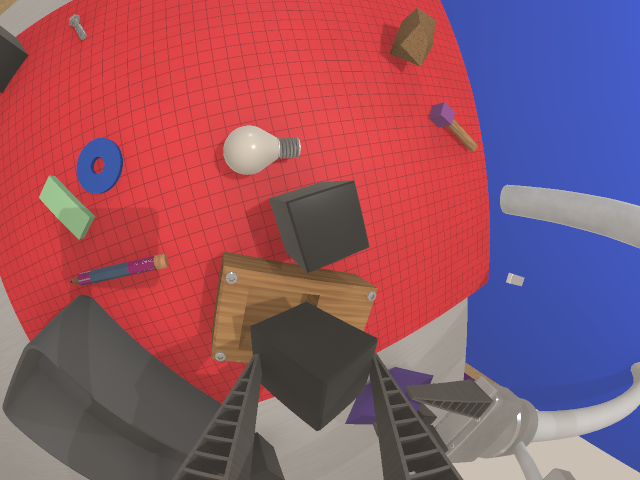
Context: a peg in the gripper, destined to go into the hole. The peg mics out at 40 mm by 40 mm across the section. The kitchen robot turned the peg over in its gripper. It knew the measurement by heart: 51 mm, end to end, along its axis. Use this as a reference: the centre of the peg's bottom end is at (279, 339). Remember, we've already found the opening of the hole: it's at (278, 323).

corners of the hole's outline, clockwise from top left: (249, 285), (319, 295), (303, 353), (238, 349)
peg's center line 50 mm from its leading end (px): (347, 386)
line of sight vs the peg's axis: 54°
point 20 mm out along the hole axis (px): (286, 340)
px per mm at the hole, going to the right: 1.6
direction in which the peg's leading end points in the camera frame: [-0.73, -0.23, 0.64]
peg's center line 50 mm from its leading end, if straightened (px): (306, 399)
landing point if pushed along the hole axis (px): (275, 329)
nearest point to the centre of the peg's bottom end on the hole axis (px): (283, 333)
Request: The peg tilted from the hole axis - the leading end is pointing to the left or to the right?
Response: left
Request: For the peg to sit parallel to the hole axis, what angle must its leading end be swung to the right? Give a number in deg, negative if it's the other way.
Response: 24
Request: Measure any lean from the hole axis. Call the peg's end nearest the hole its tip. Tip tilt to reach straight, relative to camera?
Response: 14° away from the camera.
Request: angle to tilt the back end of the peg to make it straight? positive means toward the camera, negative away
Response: +14°
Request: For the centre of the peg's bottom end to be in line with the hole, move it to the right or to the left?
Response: right
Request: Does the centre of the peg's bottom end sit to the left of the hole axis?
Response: yes
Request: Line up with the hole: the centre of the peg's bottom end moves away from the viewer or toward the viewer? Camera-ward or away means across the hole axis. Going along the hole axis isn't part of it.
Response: toward
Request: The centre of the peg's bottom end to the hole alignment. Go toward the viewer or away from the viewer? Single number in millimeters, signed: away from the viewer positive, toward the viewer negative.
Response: -3.4
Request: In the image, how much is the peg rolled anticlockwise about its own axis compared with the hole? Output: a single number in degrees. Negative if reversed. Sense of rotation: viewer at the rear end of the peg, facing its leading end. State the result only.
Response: 15
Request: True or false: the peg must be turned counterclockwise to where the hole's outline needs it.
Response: False
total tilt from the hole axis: 28°
